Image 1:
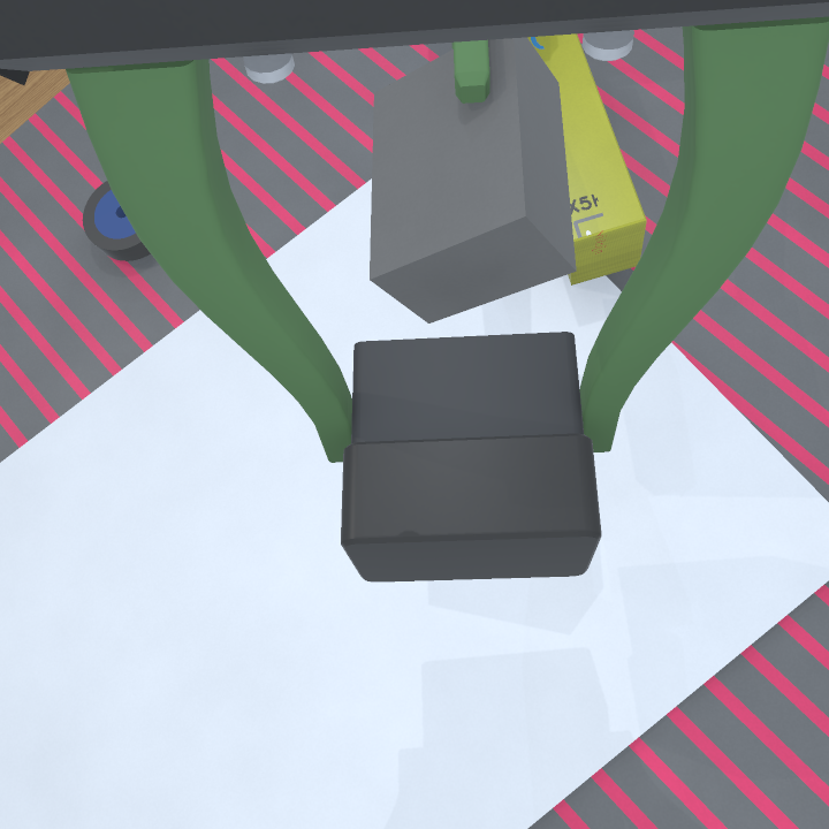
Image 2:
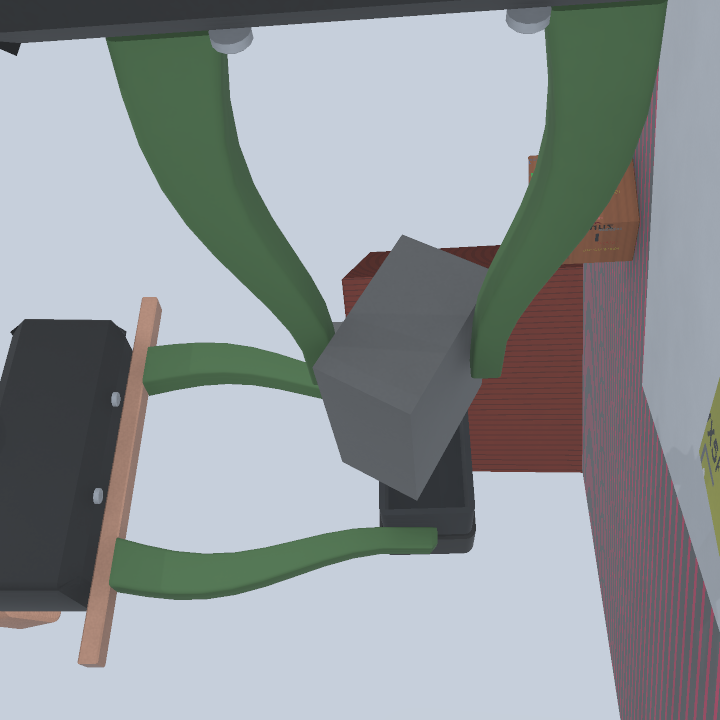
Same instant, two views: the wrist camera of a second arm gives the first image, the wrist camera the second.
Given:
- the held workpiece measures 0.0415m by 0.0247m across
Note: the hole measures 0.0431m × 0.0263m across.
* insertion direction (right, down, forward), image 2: [0.07, 0.48, 0.87]
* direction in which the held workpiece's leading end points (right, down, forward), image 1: [0.01, 0.92, -0.40]
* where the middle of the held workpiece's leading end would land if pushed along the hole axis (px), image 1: (475, 362)
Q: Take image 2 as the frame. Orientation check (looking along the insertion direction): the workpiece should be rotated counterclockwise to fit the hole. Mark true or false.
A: True
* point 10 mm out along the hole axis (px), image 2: (423, 432)
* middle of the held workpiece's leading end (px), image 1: (472, 275)
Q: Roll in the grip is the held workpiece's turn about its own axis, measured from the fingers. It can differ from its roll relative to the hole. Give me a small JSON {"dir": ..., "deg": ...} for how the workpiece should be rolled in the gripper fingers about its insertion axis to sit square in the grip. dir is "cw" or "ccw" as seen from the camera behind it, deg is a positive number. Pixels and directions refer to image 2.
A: {"dir": "ccw", "deg": 30}
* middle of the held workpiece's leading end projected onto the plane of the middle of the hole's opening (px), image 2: (415, 451)
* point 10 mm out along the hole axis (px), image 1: (464, 331)
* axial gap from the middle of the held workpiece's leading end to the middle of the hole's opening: 23 mm
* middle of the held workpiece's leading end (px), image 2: (413, 422)
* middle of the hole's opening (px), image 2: (424, 444)
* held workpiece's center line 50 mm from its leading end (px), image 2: (407, 336)
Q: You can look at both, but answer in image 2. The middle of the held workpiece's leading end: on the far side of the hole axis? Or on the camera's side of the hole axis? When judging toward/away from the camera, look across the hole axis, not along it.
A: camera's side
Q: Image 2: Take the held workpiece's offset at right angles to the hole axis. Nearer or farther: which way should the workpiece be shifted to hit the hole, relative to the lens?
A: Farther
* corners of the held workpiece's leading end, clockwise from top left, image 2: (409, 352), (481, 384), (417, 500), (342, 461)
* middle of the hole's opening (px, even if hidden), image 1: (465, 369)
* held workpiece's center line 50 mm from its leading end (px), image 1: (466, 111)
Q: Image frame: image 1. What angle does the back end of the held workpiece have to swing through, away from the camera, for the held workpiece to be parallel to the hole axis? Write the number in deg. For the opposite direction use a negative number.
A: 0
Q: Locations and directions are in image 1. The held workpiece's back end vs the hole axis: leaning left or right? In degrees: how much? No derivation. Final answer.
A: 0°
